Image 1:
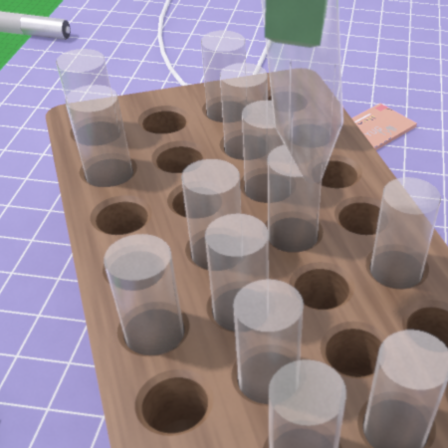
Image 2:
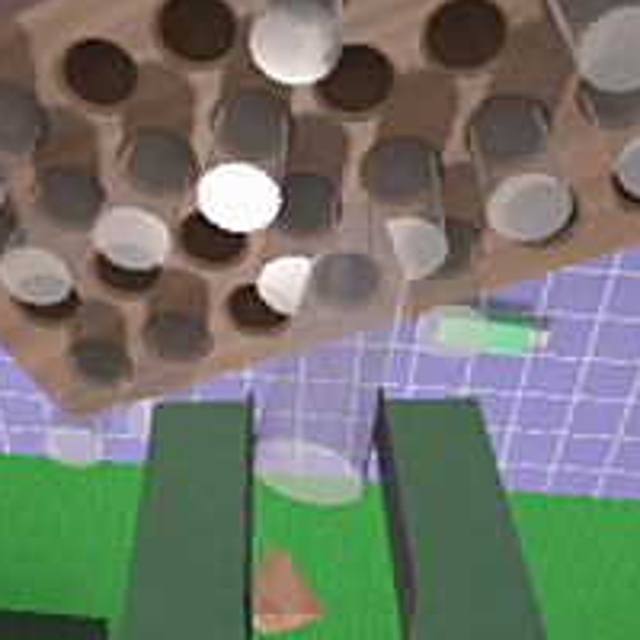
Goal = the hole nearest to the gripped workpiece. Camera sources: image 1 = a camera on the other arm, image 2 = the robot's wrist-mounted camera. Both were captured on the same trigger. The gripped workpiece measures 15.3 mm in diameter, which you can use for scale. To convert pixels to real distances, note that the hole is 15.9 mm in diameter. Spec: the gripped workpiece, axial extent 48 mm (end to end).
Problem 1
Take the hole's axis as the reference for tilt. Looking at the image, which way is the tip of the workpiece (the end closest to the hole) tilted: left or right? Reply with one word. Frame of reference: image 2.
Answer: right
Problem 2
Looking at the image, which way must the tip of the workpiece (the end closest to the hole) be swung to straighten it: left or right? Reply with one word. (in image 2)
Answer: left
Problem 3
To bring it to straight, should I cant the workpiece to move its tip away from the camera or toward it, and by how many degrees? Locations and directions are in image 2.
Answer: Tip away from the camera, 7.1°
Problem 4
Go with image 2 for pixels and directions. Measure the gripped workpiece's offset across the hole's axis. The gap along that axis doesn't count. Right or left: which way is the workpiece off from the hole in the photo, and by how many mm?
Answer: Right, 3 mm
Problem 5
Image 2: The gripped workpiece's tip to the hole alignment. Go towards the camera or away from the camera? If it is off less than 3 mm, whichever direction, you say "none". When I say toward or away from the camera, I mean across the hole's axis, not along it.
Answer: towards
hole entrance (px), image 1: (321, 285)
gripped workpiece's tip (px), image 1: (313, 179)
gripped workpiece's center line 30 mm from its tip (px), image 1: (303, 47)
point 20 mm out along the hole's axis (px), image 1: (326, 233)
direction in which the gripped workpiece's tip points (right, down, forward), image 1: [0.07, 0.80, 0.59]
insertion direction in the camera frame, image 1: [-0.04, 0.67, 0.75]
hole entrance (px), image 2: (355, 82)
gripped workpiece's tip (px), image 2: (373, 215)
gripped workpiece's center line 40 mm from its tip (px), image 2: (319, 419)
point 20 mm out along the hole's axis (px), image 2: (355, 134)
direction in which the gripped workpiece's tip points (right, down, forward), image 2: [0.26, -0.65, 0.72]
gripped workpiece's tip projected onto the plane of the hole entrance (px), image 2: (369, 100)
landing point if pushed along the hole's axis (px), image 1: (306, 292)
